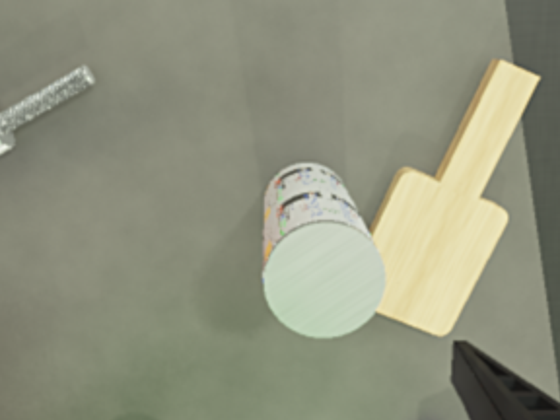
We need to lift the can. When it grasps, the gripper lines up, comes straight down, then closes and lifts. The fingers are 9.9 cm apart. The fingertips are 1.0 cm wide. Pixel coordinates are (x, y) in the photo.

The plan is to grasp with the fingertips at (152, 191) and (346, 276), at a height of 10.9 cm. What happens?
A finger hits the can on the way in.
